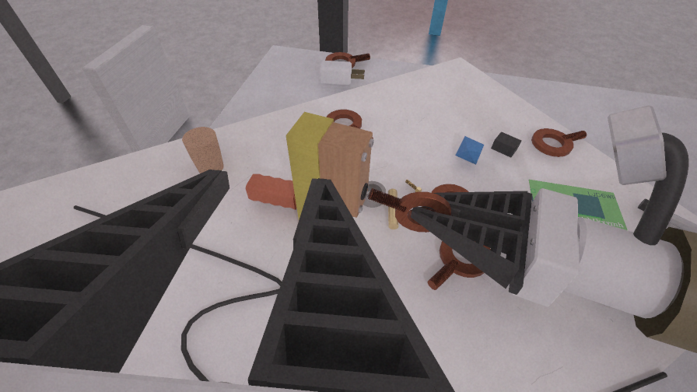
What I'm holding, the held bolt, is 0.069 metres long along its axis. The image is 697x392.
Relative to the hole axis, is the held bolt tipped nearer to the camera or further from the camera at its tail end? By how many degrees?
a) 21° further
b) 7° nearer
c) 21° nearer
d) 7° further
a
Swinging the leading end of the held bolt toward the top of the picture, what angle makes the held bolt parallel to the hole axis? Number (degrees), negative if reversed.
-4
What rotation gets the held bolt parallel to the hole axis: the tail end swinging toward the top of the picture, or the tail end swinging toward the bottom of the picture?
Up
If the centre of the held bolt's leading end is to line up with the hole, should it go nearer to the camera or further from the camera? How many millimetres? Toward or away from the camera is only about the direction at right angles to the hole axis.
Hard to tell from this view: somewhere between 9.0 mm nearer and 10.0 mm further. A closer look or another angle would help.
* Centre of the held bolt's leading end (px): (370, 193)
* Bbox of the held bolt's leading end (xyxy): [367, 188, 372, 199]
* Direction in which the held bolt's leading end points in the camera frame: [-0.93, -0.34, -0.15]
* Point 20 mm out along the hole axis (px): (389, 198)
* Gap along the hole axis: 3.5 mm
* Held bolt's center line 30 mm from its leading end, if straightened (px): (406, 204)
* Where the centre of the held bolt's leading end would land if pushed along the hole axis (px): (366, 192)
